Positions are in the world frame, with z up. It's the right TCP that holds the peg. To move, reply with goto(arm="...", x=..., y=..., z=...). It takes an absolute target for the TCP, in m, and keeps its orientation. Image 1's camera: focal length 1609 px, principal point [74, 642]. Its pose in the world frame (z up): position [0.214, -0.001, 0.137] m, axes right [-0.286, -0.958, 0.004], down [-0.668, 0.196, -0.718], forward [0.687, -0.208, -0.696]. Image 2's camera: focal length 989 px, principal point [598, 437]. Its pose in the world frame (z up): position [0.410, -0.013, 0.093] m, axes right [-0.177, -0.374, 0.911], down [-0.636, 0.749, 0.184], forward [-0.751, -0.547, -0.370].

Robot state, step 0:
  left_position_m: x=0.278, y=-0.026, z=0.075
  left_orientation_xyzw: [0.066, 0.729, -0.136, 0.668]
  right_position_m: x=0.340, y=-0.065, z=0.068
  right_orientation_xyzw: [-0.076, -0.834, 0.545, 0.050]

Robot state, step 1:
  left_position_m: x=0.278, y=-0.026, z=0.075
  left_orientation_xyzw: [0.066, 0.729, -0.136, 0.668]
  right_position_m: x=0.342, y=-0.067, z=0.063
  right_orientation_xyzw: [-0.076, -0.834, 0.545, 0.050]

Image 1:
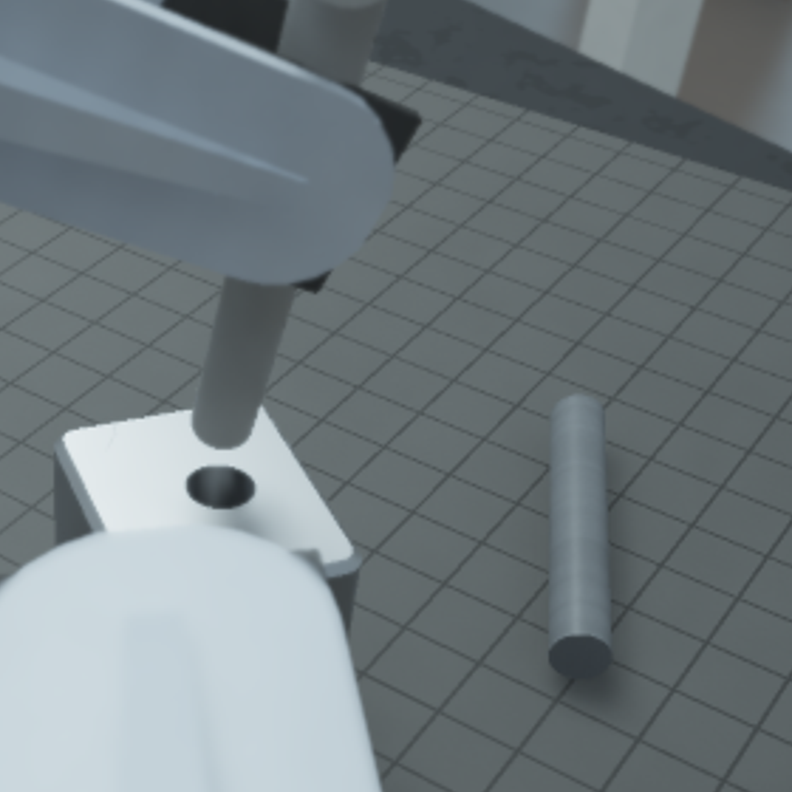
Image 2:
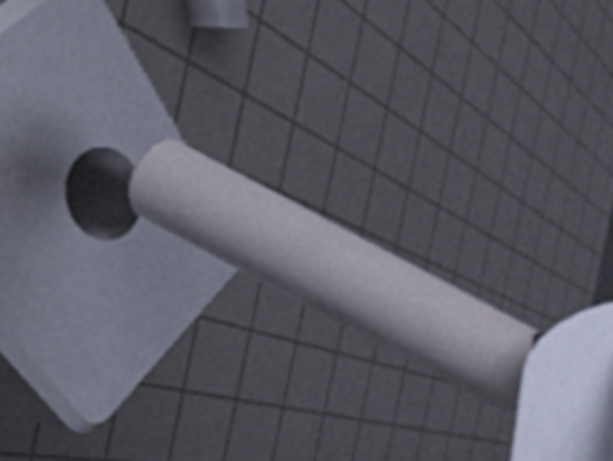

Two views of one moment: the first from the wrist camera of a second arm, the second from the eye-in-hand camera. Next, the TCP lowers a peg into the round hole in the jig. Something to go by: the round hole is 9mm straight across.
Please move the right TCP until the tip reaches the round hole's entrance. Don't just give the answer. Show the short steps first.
Now at x=0.342, y=-0.067, z=0.063
Move by x=-0.003, y=0.001, z=-0.008
x: 0.342 - 0.003 = 0.339
y: -0.067 + 0.001 = -0.066
z: 0.063 - 0.008 = 0.055
So: goto(arm="right", x=0.339, y=-0.066, z=0.055)
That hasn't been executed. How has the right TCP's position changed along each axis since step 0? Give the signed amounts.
x=0.002, y=-0.002, z=-0.005
